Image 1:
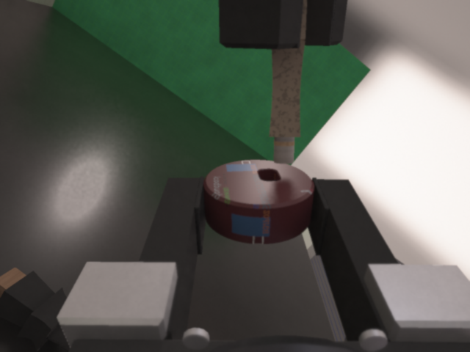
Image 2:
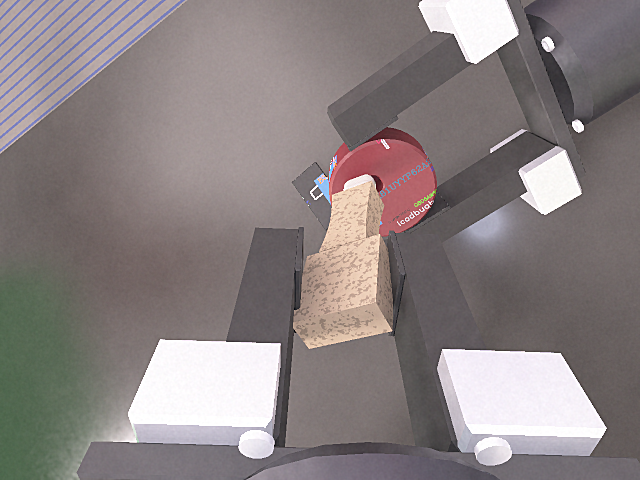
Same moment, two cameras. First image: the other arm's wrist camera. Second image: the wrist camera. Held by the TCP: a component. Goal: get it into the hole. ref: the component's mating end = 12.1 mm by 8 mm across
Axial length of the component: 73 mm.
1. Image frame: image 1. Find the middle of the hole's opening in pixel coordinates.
(268,174)
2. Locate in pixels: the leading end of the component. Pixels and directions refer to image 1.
(283,160)
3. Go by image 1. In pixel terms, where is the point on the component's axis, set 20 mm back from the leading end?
(284,111)
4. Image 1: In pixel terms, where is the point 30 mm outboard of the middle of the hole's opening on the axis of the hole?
(272,102)
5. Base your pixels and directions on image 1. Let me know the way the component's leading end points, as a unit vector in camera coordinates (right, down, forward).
[0.01, 0.97, 0.25]
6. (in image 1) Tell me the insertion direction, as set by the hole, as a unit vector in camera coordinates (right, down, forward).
[0.00, 0.91, 0.42]
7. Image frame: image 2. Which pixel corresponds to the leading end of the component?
(360,185)
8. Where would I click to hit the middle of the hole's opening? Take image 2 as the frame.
(368,189)
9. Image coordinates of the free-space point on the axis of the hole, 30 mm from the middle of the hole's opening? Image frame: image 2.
(375,226)
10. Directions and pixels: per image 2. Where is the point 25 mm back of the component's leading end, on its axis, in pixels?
(355,222)
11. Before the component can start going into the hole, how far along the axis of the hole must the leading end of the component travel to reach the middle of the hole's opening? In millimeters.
6 mm
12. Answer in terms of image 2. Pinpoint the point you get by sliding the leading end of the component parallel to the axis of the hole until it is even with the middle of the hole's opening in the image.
(359,179)
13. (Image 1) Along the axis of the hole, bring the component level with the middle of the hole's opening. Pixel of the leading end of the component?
(282,173)
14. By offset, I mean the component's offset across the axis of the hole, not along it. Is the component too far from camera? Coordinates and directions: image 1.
Yes
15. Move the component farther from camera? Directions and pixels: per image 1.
No
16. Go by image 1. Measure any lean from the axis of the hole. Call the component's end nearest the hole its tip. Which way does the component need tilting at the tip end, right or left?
Left
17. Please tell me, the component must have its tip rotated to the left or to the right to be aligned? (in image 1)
To the left.
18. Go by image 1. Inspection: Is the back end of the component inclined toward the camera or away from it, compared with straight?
The back end is inclined 10° away from the camera.
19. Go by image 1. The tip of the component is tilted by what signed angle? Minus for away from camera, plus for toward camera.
+10°
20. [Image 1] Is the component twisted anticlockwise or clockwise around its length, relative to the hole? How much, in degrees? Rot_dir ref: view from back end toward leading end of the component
12° clockwise
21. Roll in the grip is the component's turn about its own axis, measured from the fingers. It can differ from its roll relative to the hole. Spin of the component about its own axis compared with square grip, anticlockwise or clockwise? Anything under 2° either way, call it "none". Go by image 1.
anticlockwise
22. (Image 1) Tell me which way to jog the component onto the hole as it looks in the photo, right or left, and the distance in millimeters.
Left, 6 millimeters
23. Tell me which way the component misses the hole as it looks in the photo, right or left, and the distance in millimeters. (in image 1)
Right, 6 millimeters
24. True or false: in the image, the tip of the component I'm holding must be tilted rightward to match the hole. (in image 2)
False
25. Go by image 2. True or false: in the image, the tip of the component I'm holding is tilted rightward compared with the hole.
True
